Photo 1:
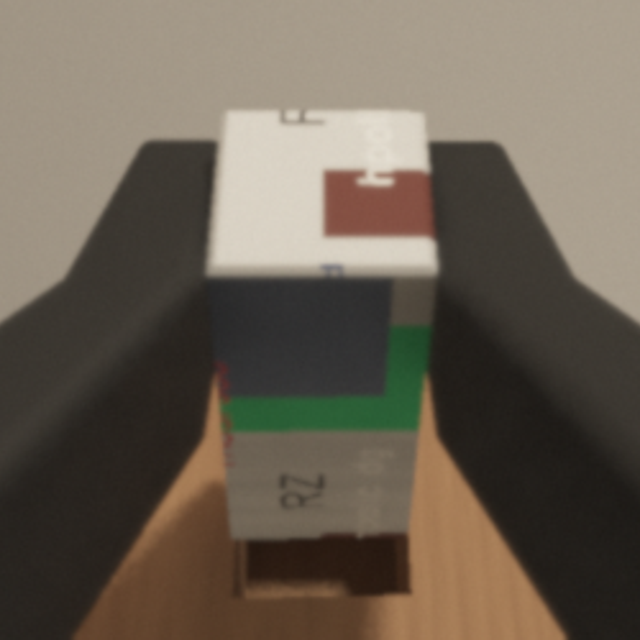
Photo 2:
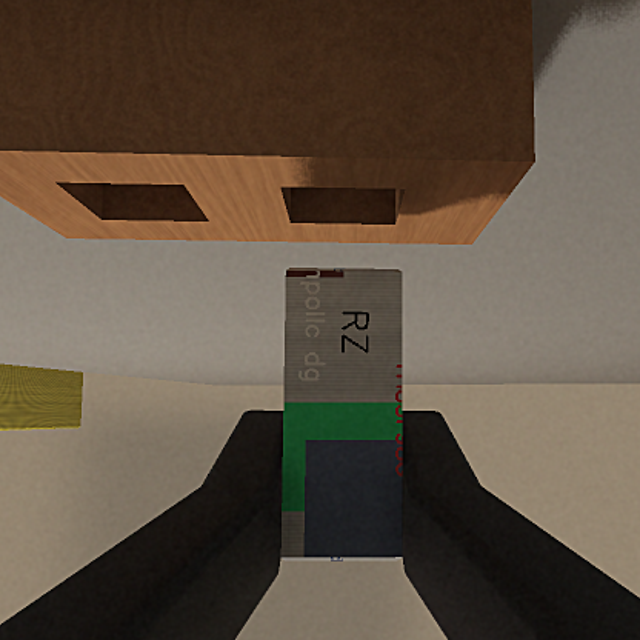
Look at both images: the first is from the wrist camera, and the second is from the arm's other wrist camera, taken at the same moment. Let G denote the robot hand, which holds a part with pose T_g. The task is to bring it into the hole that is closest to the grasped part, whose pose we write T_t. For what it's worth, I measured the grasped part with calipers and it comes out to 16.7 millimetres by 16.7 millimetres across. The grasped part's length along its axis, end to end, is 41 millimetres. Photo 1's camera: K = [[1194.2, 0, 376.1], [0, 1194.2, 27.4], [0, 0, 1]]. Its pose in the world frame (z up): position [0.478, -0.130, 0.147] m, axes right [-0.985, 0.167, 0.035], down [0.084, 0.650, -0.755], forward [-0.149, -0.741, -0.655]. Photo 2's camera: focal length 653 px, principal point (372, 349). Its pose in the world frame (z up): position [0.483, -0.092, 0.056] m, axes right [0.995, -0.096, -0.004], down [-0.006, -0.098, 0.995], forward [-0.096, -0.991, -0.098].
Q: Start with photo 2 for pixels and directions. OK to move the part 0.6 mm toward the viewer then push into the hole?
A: Not yet. That move goes the wrong way. Shift the part 0.6 mm away from the viewer. Then push it straight in.
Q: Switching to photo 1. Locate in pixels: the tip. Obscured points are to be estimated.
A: (320, 458)
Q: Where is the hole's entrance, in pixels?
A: (322, 510)
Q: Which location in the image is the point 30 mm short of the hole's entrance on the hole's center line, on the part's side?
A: (324, 347)
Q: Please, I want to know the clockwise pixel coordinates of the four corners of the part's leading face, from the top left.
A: (246, 390), (395, 389), (402, 534), (237, 535)
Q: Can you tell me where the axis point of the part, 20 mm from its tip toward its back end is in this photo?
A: (321, 342)
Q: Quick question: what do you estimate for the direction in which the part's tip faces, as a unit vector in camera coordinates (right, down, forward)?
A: [-0.03, 0.75, 0.65]
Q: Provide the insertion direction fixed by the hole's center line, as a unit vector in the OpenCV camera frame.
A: [-0.03, 0.75, 0.65]
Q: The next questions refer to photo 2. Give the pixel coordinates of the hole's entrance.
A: (343, 207)
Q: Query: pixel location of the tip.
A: (344, 279)
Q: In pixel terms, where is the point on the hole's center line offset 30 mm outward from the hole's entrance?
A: (341, 396)
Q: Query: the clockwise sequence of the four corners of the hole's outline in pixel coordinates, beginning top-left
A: (280, 186), (405, 189), (395, 224), (290, 223)
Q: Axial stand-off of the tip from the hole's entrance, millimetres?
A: 11.8 mm
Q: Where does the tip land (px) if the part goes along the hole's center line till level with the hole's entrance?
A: (344, 206)
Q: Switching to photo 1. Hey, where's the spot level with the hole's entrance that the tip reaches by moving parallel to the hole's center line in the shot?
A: (320, 516)
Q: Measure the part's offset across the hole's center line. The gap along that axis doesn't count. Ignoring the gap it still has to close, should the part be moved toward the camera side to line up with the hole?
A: No
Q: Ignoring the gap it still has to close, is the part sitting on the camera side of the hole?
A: Yes
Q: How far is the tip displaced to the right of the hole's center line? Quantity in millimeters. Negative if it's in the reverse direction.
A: -0.3
